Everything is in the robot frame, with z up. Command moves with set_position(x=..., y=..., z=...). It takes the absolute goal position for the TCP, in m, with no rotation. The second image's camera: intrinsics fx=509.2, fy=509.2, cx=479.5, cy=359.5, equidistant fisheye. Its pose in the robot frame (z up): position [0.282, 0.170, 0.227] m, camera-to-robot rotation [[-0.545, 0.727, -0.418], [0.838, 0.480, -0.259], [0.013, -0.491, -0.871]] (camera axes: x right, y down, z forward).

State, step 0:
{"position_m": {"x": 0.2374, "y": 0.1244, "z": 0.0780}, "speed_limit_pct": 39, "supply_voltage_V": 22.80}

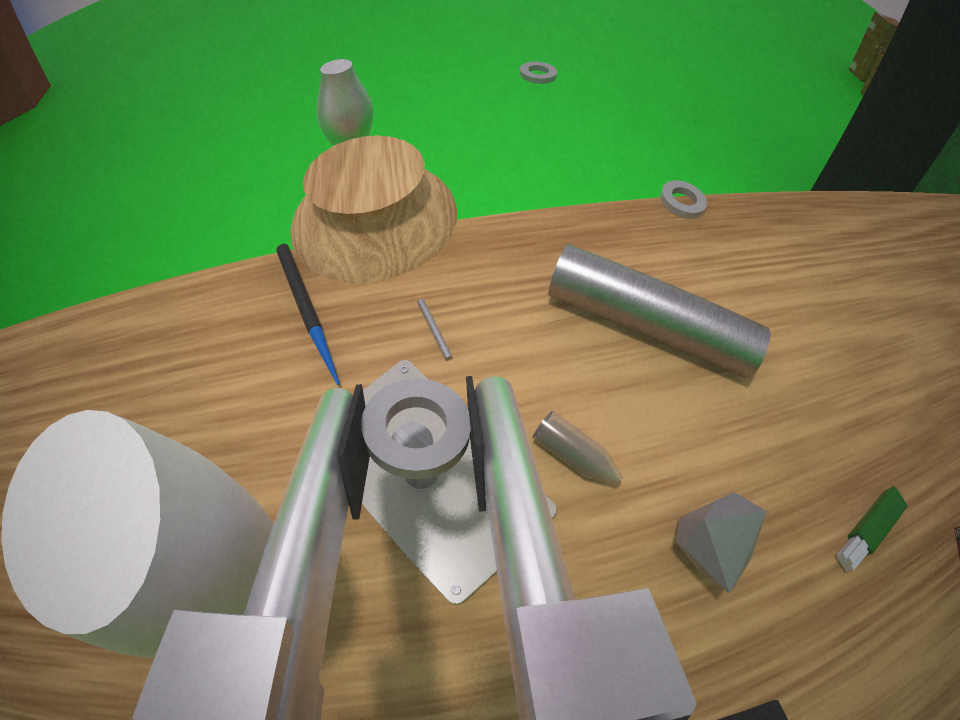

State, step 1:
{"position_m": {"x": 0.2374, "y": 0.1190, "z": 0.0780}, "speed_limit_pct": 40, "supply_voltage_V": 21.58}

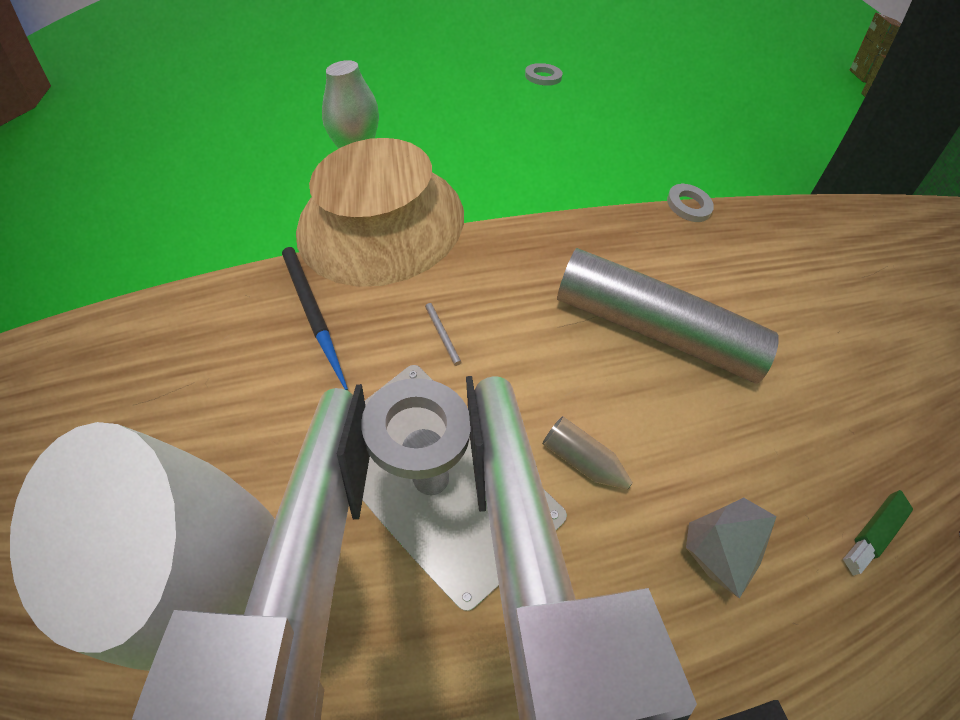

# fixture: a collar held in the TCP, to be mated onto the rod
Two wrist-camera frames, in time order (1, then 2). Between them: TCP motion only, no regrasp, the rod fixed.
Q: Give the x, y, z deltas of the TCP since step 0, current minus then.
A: {"x": 0.0000, "y": -0.0054, "z": 0.0000}
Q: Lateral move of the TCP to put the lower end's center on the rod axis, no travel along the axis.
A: set_position(x=0.2322, y=0.1138, z=0.0780)
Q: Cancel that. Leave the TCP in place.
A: set_position(x=0.2374, y=0.1190, z=0.0780)
